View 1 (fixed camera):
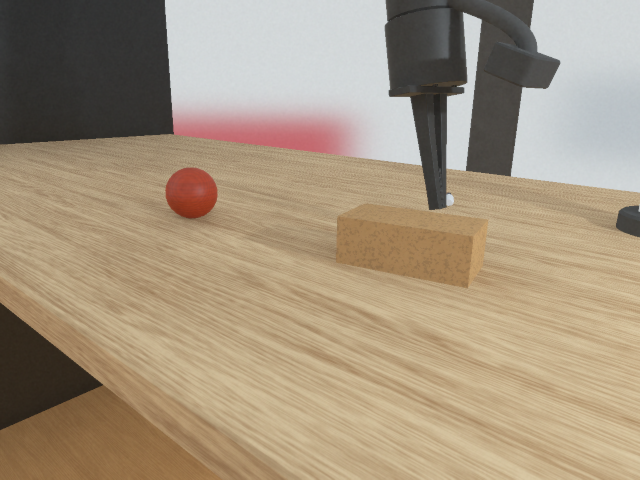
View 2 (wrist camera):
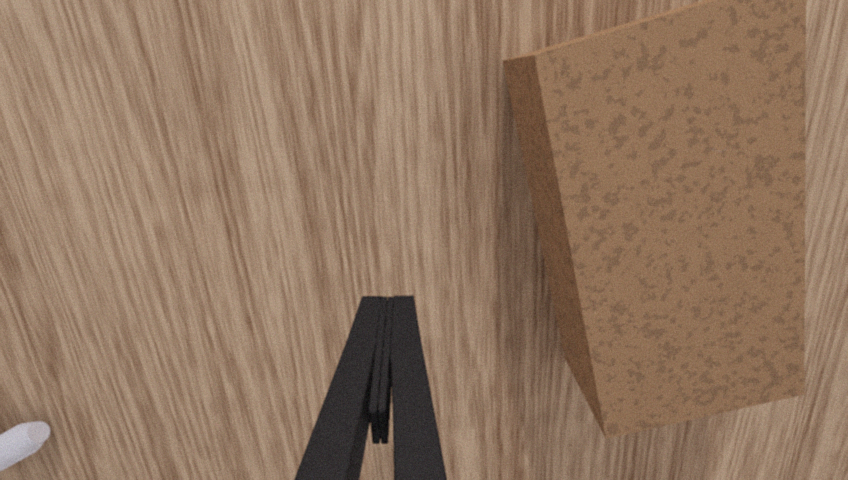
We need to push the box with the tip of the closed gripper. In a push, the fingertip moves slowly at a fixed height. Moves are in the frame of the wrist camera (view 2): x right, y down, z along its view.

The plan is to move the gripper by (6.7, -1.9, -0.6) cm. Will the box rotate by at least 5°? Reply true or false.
false

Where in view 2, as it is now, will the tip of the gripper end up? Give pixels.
(631, 246)

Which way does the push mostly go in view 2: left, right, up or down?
right

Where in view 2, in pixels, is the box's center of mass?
(649, 223)

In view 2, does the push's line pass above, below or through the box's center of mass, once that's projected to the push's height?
Through it
